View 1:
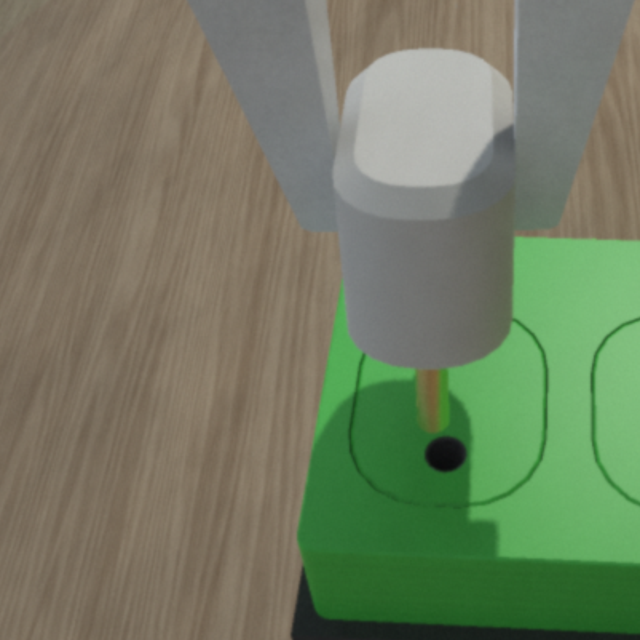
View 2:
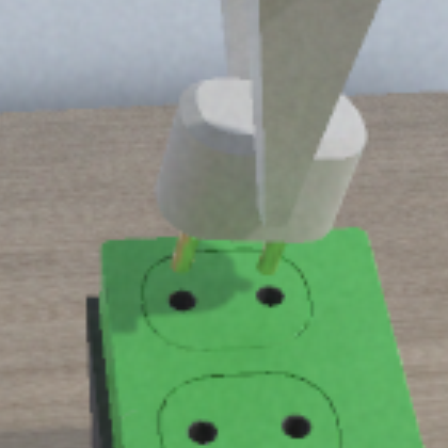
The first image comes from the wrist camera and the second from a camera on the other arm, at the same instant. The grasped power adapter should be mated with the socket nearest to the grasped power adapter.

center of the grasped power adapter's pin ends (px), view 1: [435, 376]
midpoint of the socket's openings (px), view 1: [450, 399]
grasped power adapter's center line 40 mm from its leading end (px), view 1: [427, 142]
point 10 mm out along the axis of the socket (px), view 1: [448, 359]
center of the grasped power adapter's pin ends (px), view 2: [223, 269]
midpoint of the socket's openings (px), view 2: [226, 298]
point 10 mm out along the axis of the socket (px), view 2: [229, 265]
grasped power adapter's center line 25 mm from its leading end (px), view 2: [252, 182]
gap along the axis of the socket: 7 mm
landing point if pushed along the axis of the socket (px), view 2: [220, 292]
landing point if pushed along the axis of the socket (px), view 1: [437, 404]

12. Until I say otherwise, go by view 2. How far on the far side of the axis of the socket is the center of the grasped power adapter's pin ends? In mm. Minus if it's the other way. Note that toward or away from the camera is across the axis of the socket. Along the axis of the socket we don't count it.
2

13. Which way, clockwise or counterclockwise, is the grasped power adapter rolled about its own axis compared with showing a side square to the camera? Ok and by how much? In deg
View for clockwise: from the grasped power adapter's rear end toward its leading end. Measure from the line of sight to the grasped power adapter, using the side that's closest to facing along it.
counterclockwise, 24 degrees

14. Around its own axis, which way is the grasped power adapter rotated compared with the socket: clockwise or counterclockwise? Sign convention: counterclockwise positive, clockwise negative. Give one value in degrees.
3

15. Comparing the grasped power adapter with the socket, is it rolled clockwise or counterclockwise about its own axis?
counterclockwise

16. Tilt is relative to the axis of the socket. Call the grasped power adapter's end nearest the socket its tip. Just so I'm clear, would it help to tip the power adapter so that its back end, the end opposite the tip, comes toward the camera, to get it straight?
Yes

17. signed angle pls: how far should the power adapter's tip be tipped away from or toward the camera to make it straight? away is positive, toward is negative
+2°
